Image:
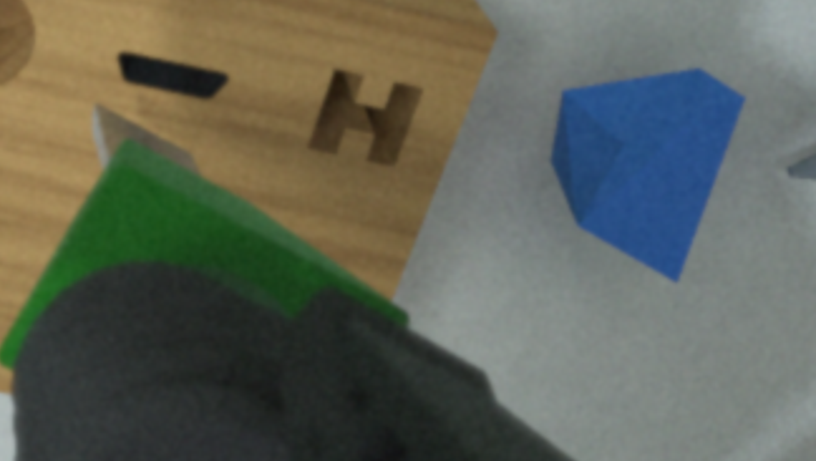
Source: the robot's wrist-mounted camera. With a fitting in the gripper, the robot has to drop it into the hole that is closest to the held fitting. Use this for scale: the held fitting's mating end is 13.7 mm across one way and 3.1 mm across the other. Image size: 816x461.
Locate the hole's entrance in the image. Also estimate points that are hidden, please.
(170, 76)
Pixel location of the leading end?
(137, 137)
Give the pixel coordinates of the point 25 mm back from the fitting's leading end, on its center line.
(172, 236)
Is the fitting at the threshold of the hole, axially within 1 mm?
no
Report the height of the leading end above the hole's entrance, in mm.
18.0
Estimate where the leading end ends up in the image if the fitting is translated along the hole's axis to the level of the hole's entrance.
(137, 68)
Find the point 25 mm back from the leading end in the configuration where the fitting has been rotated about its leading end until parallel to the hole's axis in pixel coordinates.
(137, 269)
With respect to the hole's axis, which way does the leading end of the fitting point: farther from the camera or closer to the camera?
farther
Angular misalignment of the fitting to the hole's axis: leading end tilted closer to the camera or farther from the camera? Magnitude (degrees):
8 degrees farther
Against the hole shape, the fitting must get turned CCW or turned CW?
CCW
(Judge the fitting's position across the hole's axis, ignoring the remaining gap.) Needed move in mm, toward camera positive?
-1.4 mm
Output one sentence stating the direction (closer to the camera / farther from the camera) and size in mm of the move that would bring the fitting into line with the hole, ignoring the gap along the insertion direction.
Move it 1.4 mm farther from the camera.
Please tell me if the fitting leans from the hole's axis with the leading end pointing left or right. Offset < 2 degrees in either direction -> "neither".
left
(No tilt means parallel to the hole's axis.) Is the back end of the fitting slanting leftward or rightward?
It slants rightward.
